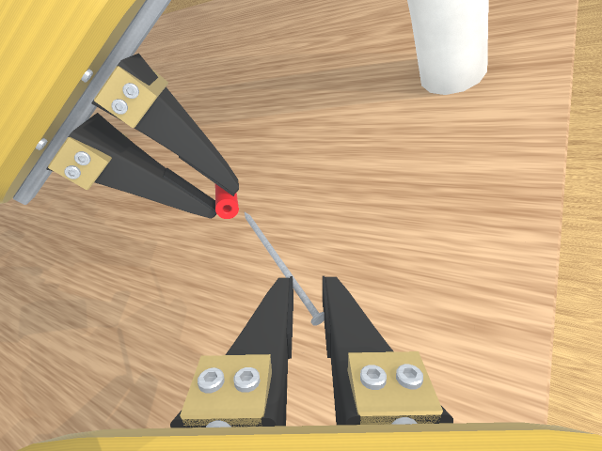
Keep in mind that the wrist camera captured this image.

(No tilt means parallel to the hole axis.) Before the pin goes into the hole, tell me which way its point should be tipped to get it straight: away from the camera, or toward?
Away
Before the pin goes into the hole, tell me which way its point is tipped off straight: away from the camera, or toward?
Toward
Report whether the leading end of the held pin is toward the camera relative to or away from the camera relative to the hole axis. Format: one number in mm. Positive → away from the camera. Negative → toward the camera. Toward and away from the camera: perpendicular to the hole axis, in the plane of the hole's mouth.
0
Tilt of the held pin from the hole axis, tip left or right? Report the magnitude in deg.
Left, 18 degrees
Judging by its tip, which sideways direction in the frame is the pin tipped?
Left
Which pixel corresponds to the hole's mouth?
(227, 209)
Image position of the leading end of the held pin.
(244, 212)
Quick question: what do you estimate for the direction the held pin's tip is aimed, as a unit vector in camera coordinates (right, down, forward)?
[-0.50, -0.59, 0.63]
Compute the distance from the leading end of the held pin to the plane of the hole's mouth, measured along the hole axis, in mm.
6 mm
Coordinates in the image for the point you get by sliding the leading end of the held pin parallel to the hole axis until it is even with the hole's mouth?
(243, 206)
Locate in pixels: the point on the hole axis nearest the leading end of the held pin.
(227, 214)
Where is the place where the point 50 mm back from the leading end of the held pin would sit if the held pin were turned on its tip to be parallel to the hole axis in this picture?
(254, 273)
